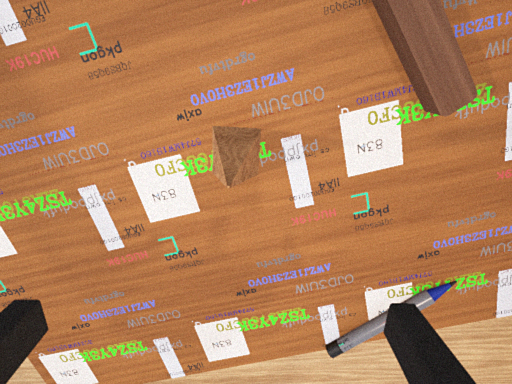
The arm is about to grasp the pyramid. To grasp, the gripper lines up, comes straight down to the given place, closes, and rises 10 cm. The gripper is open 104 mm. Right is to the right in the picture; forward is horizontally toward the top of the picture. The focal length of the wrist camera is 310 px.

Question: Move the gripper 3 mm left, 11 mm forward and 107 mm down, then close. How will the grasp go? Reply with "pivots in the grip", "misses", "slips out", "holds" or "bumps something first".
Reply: holds

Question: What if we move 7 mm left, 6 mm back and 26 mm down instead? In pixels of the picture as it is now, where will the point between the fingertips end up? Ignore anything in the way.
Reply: (205, 277)

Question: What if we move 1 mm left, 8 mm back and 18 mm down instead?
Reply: (221, 297)

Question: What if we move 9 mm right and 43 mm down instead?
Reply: (247, 242)

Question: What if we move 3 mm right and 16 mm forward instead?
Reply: (226, 274)

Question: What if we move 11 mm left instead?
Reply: (181, 317)

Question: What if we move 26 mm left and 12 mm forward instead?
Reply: (125, 284)

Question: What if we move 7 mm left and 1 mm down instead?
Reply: (195, 314)
